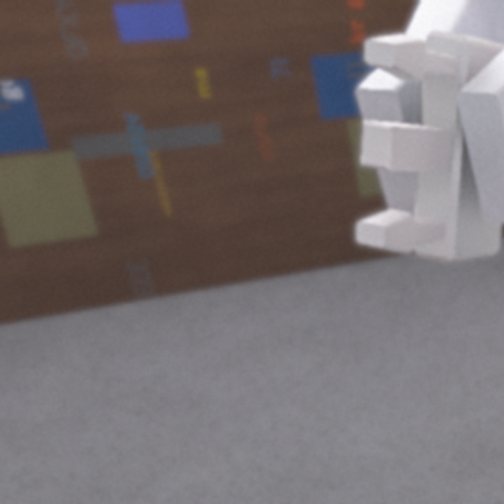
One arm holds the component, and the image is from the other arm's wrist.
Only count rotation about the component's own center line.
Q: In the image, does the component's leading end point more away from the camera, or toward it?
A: toward

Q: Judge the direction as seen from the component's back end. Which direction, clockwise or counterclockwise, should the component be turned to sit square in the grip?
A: clockwise

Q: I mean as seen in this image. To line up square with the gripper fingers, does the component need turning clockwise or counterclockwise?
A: counterclockwise
